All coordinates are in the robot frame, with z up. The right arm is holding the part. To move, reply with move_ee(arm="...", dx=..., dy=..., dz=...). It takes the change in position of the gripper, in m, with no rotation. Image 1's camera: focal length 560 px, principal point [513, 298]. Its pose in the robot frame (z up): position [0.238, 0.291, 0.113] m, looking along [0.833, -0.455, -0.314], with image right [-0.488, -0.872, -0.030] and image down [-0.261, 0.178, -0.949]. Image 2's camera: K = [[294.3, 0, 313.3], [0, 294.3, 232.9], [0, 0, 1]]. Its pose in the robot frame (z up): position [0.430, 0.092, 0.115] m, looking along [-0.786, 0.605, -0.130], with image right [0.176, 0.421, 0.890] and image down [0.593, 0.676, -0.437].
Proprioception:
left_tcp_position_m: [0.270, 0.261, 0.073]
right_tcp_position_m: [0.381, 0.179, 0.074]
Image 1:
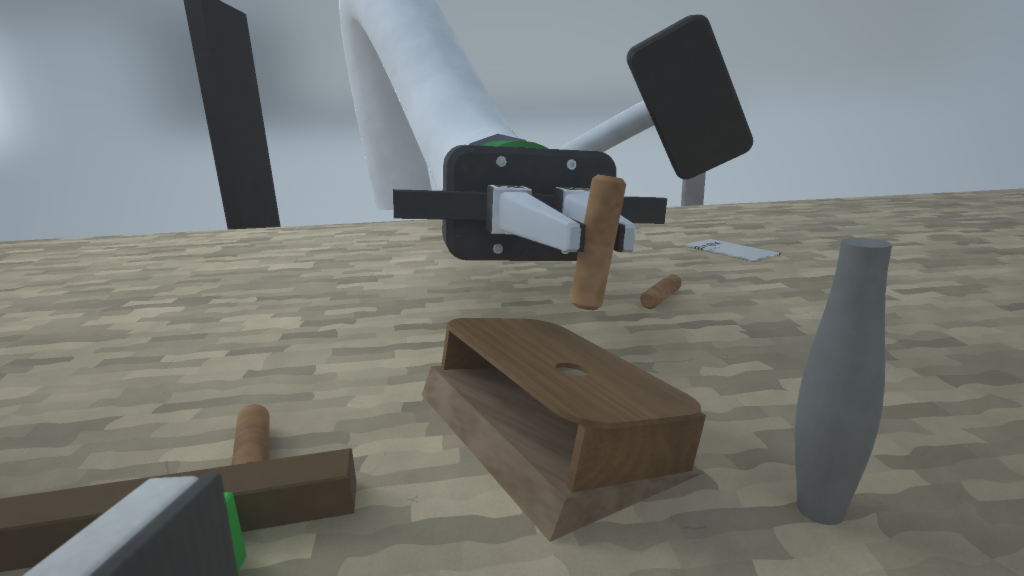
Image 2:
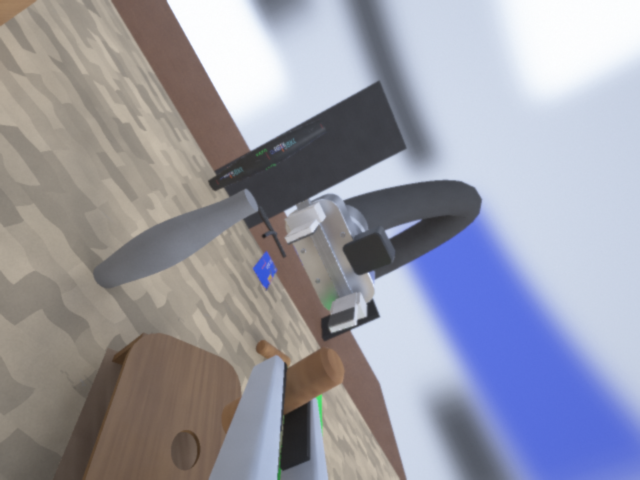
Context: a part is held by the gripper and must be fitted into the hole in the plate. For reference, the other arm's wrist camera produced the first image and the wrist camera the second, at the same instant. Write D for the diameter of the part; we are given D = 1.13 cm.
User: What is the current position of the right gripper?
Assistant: [0.381, 0.179, 0.074]

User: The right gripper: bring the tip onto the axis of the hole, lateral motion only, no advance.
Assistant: move_ee(arm="right", dx=0.000, dy=0.000, dz=0.000)

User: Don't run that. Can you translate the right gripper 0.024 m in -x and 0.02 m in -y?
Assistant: move_ee(arm="right", dx=-0.024, dy=-0.020, dz=0.000)
